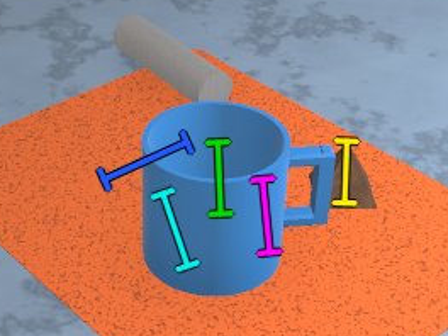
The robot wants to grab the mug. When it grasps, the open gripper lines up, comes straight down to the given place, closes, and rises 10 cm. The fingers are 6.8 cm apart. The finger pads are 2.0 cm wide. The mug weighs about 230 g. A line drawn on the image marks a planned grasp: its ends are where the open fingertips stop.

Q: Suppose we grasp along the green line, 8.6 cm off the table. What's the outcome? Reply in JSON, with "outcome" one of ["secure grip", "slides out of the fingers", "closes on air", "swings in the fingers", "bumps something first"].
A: {"outcome": "closes on air"}
